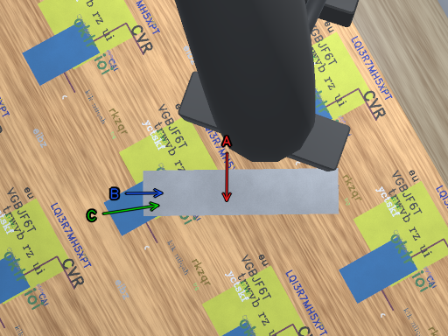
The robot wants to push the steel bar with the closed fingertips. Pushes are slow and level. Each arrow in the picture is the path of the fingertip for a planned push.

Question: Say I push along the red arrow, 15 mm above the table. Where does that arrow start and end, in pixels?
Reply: From (227, 153) to (226, 200)

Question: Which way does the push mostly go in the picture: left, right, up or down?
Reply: down

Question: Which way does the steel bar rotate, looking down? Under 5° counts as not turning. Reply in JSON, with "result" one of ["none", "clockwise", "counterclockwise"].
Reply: {"result": "counterclockwise"}
